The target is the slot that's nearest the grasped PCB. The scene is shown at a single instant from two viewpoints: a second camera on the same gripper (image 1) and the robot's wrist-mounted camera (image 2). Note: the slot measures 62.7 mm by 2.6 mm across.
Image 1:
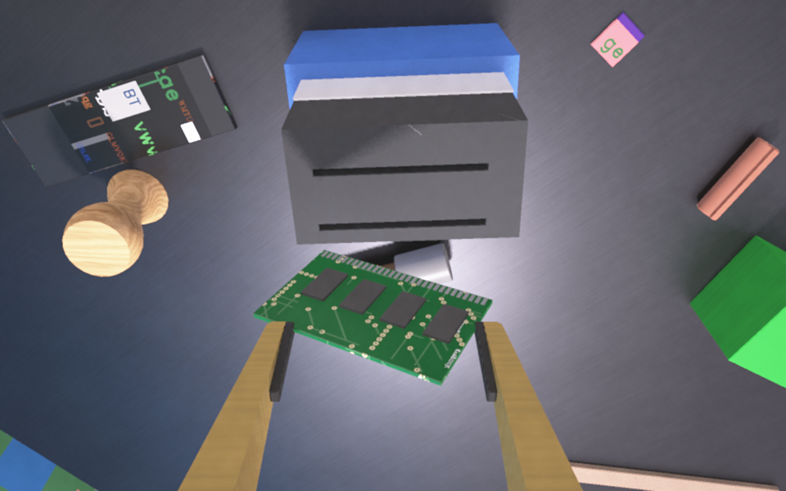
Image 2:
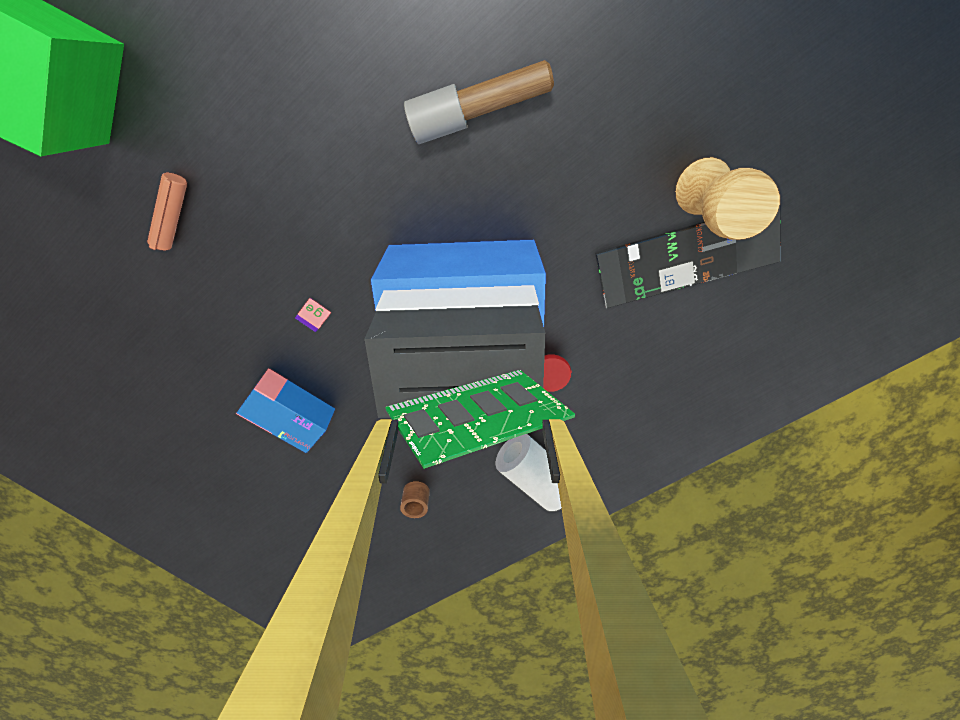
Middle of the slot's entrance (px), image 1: (402, 224)
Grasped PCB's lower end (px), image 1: (403, 274)
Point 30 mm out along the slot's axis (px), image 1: (403, 268)
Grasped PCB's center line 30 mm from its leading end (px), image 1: (357, 328)
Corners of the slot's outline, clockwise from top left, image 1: (318, 224), (485, 218), (485, 224), (319, 230)
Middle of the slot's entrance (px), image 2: (459, 349)
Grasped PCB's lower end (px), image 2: (456, 388)
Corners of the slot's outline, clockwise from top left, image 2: (393, 348), (525, 344), (525, 349), (394, 353)
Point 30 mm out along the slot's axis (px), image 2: (457, 383)
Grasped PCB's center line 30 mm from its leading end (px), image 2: (492, 426)
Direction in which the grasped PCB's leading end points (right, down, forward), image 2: [-0.47, -0.41, 0.78]
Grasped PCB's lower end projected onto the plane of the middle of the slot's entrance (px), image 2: (459, 349)
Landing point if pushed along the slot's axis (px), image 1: (402, 224)
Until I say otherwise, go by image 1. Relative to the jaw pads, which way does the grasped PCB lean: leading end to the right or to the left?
Right
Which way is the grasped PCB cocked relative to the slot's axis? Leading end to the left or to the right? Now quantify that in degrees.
Right, 28°
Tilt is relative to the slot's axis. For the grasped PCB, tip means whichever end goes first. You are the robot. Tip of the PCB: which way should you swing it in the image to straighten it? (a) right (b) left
b
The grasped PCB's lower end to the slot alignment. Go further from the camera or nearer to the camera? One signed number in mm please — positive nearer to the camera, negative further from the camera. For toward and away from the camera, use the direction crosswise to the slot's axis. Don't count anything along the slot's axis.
0.0
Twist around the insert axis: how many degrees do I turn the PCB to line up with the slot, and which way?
2°, counterclockwise
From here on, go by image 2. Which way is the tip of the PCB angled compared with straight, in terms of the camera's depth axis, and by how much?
Away from the camera, 5°
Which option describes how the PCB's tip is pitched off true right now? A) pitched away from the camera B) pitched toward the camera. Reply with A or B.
A
